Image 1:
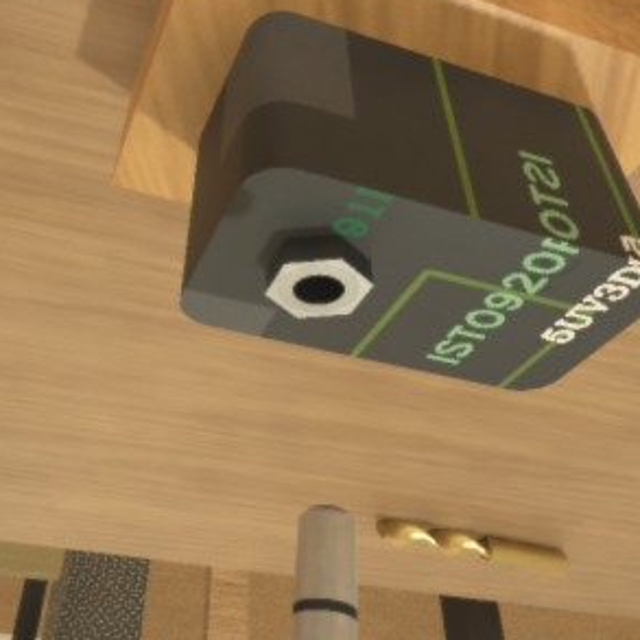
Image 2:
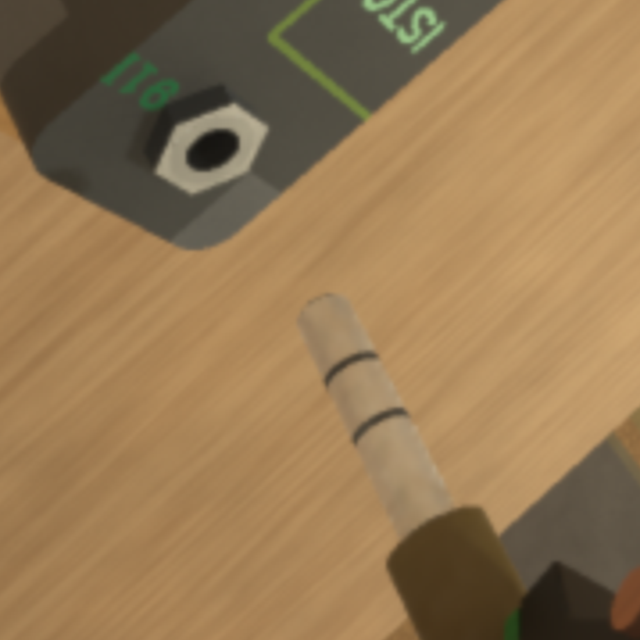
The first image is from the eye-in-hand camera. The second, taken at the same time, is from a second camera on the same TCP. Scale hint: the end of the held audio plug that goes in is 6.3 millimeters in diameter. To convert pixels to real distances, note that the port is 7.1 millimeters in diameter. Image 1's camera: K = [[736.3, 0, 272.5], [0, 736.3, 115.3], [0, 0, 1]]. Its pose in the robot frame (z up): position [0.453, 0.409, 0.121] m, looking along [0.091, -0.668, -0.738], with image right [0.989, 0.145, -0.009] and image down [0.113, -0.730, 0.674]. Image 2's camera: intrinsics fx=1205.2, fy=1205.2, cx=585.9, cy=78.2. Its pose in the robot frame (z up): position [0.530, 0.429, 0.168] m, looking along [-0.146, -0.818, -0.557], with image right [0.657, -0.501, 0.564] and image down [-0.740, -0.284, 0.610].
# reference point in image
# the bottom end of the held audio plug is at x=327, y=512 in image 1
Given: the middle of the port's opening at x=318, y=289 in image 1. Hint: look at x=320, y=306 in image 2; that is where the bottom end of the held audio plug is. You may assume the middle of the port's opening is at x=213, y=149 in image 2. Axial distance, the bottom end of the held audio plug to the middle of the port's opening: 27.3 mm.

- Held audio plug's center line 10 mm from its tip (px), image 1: x=324, y=620
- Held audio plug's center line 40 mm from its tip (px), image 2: x=482, y=631
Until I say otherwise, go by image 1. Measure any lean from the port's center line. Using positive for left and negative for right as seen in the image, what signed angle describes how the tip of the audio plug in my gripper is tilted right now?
-4°
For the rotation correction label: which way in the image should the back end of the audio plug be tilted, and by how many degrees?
Right, 4°
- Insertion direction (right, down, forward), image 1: [0.01, -0.67, 0.74]
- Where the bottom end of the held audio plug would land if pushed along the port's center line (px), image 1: x=318, y=297
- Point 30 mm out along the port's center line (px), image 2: x=319, y=324
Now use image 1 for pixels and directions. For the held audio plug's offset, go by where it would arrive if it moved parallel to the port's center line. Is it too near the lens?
No
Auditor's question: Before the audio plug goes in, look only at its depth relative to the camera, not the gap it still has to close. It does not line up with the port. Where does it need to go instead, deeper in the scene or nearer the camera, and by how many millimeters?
Nearer the camera, 2 mm
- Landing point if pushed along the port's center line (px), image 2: x=224, y=151
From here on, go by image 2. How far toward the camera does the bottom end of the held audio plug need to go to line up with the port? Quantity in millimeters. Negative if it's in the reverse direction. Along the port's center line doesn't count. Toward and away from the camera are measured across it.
1
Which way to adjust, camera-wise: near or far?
Near.
